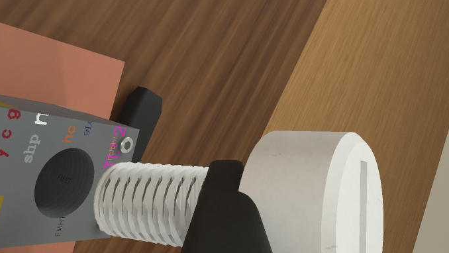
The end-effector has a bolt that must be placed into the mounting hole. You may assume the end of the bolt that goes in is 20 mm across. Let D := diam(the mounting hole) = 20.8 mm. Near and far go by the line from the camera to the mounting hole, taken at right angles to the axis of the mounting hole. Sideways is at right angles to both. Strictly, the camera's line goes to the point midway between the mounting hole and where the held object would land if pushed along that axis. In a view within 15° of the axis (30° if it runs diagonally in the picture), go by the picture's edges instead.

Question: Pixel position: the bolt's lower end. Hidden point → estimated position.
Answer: (118, 198)
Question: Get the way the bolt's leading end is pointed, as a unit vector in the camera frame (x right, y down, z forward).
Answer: [-0.86, 0.05, 0.51]
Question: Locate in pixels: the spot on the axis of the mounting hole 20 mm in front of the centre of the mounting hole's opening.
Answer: (112, 204)
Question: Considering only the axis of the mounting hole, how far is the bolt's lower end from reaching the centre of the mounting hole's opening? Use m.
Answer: 0.0196 m
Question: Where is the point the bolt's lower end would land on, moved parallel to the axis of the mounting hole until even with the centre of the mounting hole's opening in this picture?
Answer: (72, 178)
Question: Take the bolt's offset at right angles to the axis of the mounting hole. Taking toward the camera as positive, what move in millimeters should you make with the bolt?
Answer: 1.4 mm
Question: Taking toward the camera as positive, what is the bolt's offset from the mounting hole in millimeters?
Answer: -1.4 mm
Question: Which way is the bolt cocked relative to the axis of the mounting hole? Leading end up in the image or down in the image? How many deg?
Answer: Down, 12°
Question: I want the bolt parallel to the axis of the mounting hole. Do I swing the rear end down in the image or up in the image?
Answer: Down
